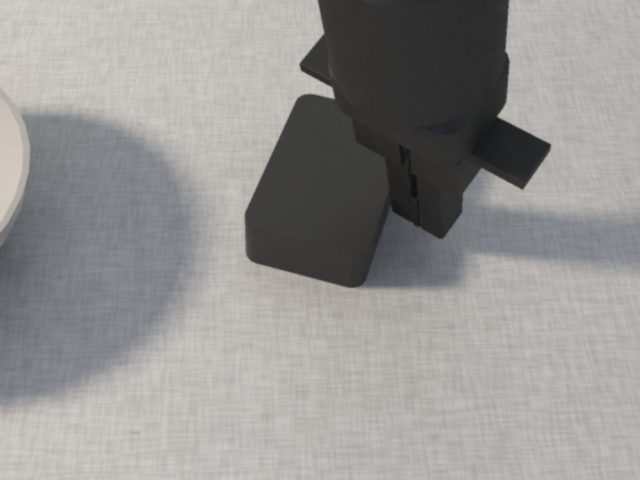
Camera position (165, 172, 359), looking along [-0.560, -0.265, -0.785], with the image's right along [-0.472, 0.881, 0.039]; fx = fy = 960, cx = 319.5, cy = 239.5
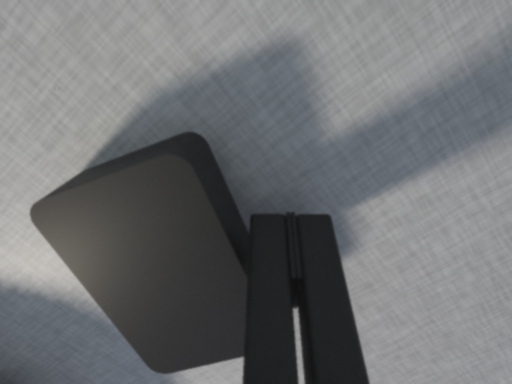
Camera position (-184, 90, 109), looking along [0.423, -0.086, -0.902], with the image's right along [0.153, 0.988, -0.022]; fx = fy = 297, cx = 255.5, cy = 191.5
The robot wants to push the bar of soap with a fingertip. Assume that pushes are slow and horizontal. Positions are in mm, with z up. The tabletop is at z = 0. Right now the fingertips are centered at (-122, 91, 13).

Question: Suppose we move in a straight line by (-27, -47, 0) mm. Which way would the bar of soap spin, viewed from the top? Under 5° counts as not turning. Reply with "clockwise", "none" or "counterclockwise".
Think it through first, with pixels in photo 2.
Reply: The push goes from (289, 228) to (149, 180).
In photo 2, it goes mostly left.
The center of mass is at (176, 262).
The push's line passes above the center of mass.
Pushing left, above the center of mass, turns it counterclockwise.
Answer: counterclockwise

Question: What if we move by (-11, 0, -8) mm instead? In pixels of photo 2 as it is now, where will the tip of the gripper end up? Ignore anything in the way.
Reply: (284, 194)
